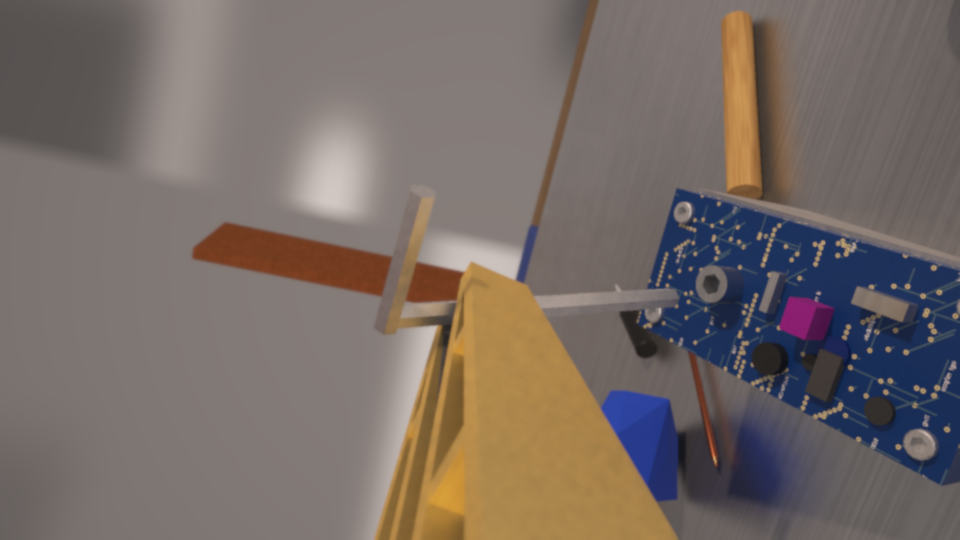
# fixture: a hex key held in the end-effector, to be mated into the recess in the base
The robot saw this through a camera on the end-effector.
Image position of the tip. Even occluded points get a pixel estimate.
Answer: [672, 297]

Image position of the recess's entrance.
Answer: [711, 284]

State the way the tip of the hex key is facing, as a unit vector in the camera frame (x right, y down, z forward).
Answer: [0.84, -0.02, 0.54]

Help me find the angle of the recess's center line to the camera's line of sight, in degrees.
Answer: 38°

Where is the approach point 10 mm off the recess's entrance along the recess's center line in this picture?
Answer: [683, 281]

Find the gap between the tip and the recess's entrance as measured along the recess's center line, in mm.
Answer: 12.1 mm

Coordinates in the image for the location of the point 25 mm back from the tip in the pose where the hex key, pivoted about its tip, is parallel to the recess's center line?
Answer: [591, 292]

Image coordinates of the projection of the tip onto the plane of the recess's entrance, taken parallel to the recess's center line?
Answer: [706, 299]

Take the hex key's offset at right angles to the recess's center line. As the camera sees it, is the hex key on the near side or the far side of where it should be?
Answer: the far side

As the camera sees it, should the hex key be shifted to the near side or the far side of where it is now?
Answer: the near side

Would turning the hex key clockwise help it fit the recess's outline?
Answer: No.

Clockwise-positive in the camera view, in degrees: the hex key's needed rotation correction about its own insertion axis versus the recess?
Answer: -16°

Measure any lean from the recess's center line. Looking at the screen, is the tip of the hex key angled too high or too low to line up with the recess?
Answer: Too high

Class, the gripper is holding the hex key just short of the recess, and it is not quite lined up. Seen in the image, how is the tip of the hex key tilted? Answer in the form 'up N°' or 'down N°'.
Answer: up 5°

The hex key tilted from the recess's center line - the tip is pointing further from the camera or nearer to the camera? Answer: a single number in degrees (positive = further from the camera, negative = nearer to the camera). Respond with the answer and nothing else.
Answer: -2

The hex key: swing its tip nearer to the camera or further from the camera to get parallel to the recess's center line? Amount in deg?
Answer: Further, 2°
